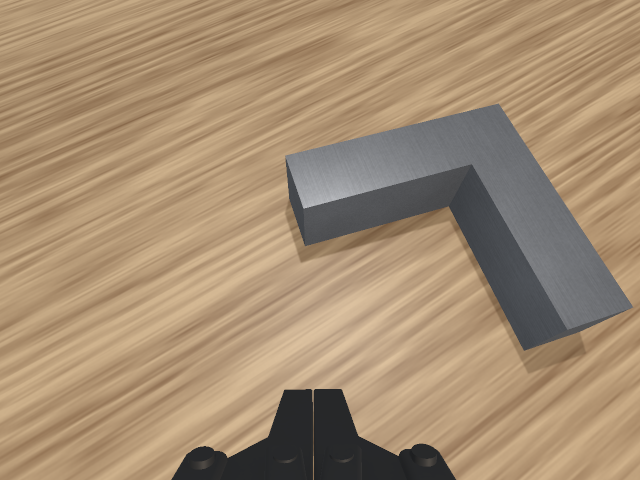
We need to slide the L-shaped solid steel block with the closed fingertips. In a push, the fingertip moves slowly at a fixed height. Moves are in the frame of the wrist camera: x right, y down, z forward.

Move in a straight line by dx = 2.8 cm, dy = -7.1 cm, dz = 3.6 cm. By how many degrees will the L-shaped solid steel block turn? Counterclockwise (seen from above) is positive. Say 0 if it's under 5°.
-31

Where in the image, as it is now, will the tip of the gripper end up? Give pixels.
[396, 162]

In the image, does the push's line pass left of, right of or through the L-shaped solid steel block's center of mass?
Left of it

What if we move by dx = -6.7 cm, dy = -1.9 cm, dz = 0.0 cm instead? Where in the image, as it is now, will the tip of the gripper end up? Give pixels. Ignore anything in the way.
[50, 339]

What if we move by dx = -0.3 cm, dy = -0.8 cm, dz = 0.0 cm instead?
[302, 382]

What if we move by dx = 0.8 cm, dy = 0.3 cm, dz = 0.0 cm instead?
[343, 428]

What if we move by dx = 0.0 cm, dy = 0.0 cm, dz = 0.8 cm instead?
[313, 403]
